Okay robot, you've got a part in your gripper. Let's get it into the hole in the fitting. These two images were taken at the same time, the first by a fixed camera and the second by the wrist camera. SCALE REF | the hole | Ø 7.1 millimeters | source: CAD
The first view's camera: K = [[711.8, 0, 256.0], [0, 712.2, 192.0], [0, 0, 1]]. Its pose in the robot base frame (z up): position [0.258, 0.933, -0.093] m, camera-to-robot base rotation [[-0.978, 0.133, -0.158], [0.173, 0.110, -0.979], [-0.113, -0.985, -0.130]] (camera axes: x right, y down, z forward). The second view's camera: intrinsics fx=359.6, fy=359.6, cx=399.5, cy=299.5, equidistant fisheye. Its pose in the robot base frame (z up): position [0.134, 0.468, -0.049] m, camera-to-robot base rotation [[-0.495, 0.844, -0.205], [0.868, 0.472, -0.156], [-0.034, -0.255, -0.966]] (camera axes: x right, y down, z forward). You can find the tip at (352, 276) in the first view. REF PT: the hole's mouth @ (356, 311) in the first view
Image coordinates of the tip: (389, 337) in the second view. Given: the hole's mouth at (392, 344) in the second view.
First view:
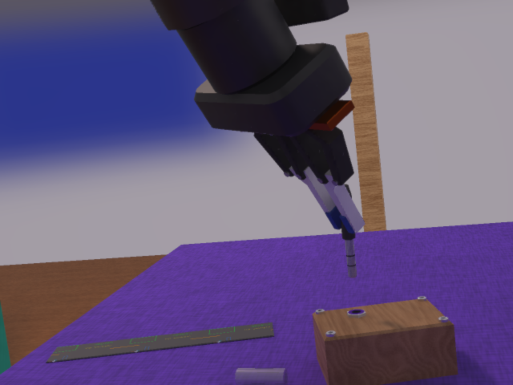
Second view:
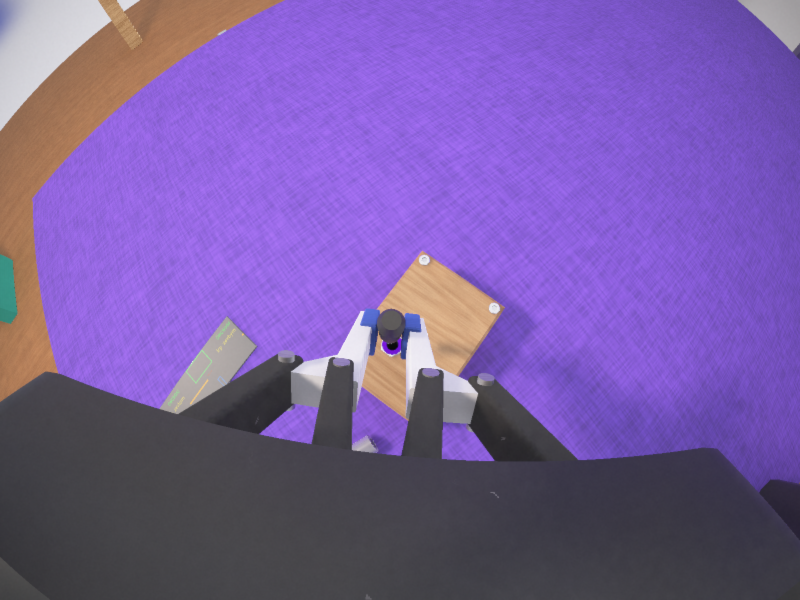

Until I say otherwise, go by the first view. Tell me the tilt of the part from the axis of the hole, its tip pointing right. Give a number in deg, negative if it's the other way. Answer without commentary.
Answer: 0
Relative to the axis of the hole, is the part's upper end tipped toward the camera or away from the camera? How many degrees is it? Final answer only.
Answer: 6 deg toward
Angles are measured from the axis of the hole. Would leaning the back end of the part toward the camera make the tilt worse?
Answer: Yes
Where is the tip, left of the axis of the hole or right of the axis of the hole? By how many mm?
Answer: 0 mm
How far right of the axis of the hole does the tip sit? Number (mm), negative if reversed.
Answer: 0
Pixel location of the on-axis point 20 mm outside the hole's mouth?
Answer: (353, 285)
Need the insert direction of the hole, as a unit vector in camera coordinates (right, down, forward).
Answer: [0.11, 0.99, 0.13]
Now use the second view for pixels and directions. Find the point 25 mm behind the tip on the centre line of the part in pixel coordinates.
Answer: (390, 333)
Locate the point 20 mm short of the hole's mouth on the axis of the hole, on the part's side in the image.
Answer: (390, 339)
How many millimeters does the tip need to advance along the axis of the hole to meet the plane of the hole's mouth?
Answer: 26 mm
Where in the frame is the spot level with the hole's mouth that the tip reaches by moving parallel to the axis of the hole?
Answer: (392, 344)
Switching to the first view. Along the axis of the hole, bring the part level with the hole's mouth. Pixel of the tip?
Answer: (356, 311)
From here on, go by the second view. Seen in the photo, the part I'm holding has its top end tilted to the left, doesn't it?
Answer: No
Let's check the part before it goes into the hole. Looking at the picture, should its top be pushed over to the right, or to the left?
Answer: Left
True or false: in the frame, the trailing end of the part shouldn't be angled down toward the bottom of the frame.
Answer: True
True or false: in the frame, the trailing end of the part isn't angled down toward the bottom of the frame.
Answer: False
